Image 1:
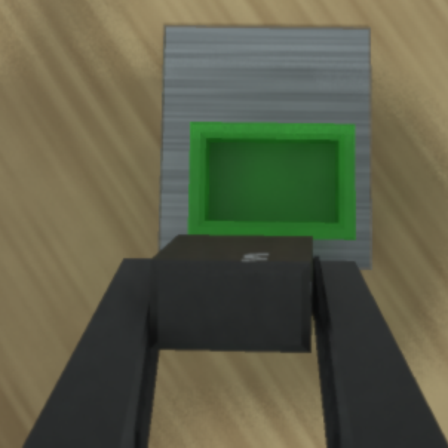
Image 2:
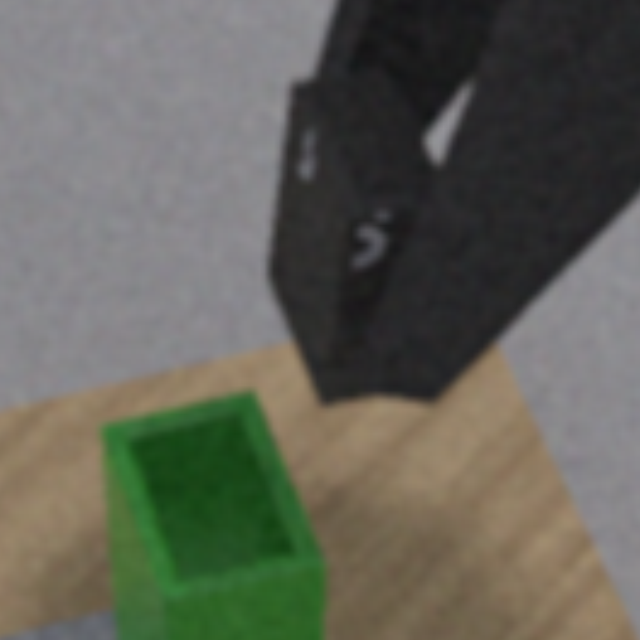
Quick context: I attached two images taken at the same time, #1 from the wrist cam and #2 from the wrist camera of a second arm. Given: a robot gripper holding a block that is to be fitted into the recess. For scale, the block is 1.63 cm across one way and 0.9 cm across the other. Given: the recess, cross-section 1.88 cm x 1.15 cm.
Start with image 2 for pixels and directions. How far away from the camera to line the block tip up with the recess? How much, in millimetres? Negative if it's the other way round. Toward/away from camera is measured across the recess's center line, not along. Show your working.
Tip at (338, 340), recess at (210, 490)
Gap along the axis ≈ 20.0 mm
Pushed straight in, it lands at (334, 485)
Its miss has a component of 3.8 px farther from the camera
Scale that way ≈ 7.94 px/mm
Offset = 3.8 / 7.94 = 0.5 mm
Answer: -0.5
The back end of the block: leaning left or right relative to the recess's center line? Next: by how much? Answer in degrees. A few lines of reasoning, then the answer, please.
Tip at (338, 340)
20 mm back along its center line: (365, 176)
If it were straight, that would be at (342, 173)
The difference has a component of 22.8 px right
At about 11.86 px/mm, that's 22.8 / 11.86 = 1.9 mm
Its back end leans asin(1.9 / 20) = 5° that way, so its tip points left
Answer: 5° right
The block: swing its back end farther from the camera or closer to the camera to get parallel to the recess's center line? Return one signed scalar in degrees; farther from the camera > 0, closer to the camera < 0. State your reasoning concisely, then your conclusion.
Tip at (338, 340)
20 mm back along its center line: (365, 176)
If it were straight, that would be at (342, 173)
The difference has a component of 2.0 px closer to the camera
At about 8.4 px/mm, that's 2.0 / 8.4 = 0.2 mm
Its back end leans asin(0.2 / 20) = 1° that way, so its tip points farther from the camera
Answer: 1
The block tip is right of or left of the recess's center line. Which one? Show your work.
Tip at (338, 340), recess at (210, 490)
Gap along the axis ≈ 20.0 mm
Pushed straight in, it lands at (334, 485)
Its miss has a component of 123.4 px right
Scale that way ≈ 10.33 px/mm
Offset = 123.4 / 10.33 = 11.9 mm
Answer: Right
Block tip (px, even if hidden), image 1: (245, 271)
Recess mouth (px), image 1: (272, 180)
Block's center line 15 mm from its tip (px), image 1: (236, 291)
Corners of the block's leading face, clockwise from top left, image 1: (187, 241), (304, 243), (304, 302), (186, 300)
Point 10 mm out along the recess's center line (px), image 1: (271, 178)
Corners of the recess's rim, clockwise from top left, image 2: (127, 433), (239, 406), (297, 548), (181, 577)
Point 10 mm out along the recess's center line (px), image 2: (208, 420)
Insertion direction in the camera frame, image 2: [0.01, 0.53, 0.85]
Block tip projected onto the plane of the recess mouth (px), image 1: (249, 264)
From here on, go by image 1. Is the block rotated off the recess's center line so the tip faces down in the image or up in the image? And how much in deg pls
5° up
